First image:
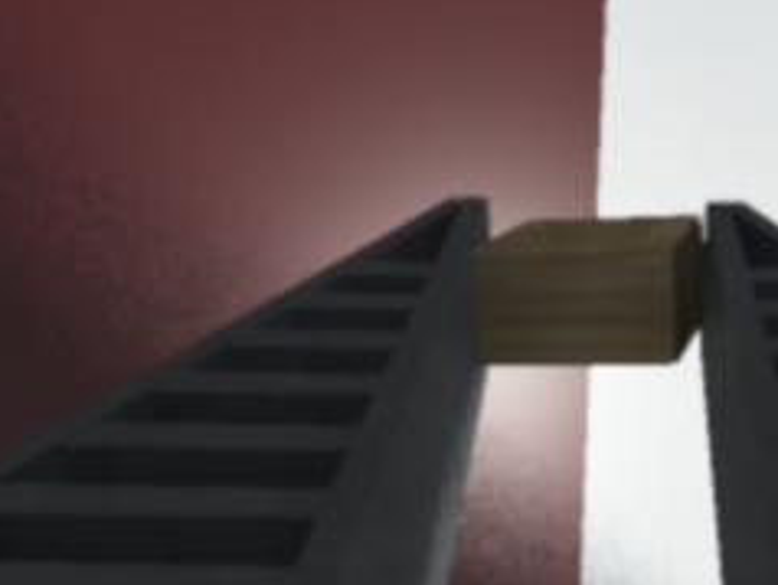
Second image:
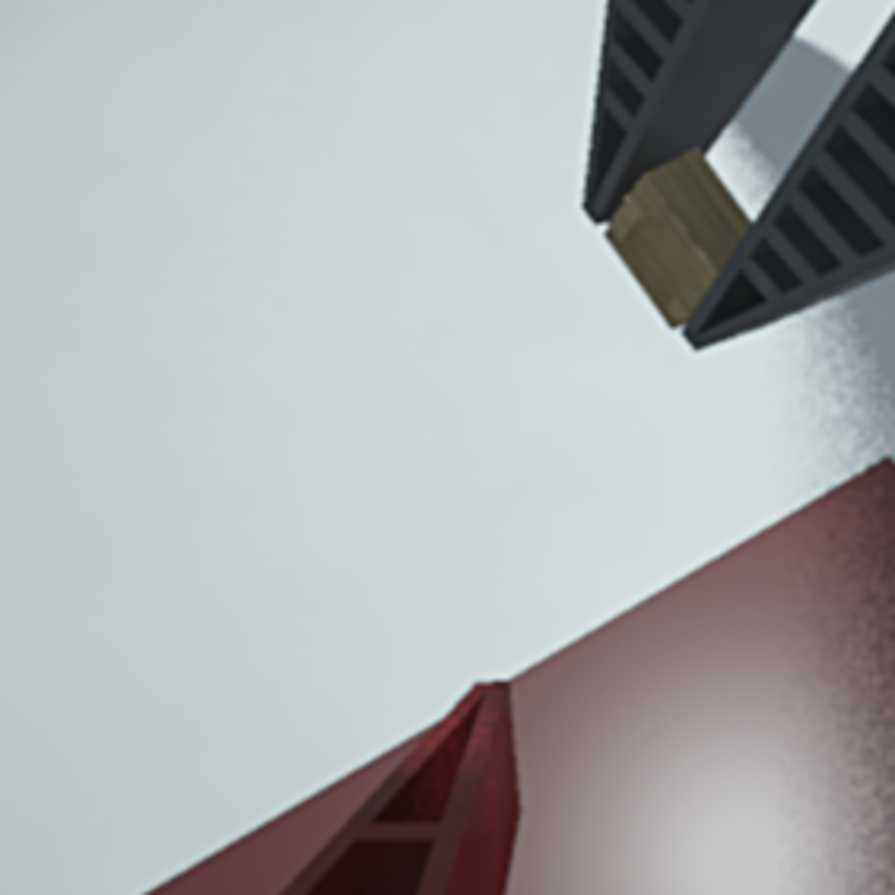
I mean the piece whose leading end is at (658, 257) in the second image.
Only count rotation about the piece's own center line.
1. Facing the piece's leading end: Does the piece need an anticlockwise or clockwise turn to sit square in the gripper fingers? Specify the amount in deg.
Anticlockwise, 13 degrees
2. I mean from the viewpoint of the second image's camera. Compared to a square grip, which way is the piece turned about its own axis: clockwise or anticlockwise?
Clockwise
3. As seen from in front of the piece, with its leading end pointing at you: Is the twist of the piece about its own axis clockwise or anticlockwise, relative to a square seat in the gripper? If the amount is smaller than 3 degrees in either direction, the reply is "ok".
Clockwise
